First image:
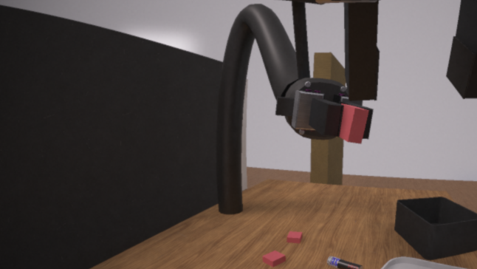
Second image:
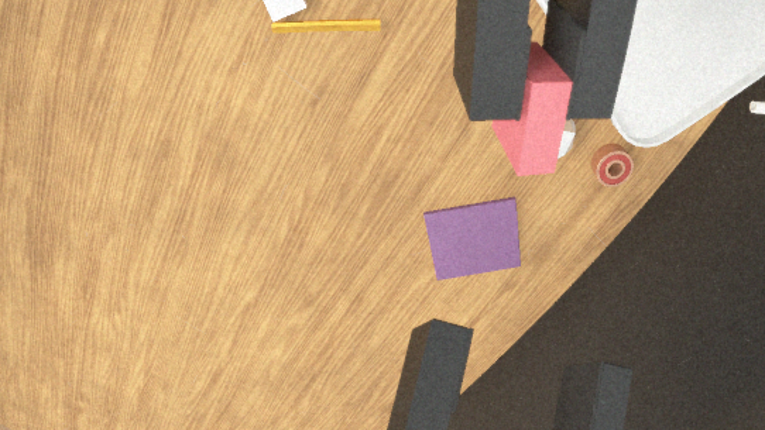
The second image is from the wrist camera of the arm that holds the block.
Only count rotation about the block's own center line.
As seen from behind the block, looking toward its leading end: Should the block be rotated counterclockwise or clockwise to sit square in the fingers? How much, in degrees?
clockwise, 4 degrees
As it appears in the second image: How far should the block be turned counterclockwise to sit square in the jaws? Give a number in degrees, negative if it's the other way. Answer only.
-4
